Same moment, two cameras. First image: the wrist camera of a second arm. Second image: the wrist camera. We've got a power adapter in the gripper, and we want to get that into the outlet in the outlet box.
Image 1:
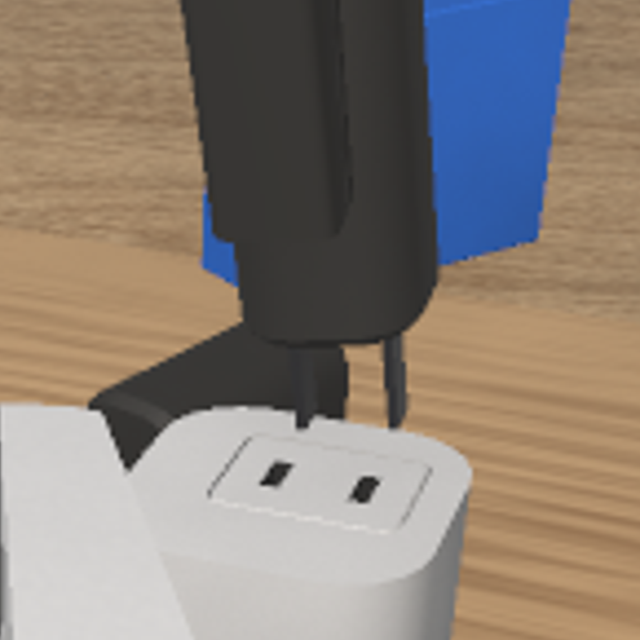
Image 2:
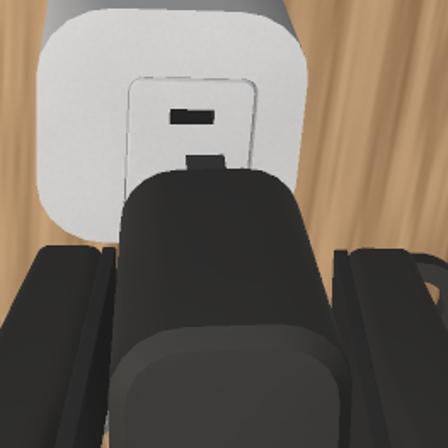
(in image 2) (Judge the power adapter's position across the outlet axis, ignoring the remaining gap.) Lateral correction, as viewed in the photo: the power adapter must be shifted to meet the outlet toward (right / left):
Left
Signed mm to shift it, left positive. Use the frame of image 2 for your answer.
1.5 mm
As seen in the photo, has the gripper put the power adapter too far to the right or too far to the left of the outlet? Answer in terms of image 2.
It has put it too far to the right.
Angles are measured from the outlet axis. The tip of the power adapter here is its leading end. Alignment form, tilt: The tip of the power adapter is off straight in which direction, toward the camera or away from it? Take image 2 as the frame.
The tip is off straight by 8.8° away from the camera.
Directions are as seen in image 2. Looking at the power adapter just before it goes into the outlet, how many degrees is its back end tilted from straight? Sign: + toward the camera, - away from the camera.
+8.8°
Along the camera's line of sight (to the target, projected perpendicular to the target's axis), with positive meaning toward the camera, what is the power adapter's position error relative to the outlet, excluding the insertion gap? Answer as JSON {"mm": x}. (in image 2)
{"mm": -3.7}
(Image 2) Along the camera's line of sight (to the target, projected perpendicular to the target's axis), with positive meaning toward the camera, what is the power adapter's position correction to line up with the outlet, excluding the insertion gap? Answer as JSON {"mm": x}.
{"mm": 3.7}
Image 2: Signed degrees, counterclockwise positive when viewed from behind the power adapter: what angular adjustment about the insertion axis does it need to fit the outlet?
-3.3
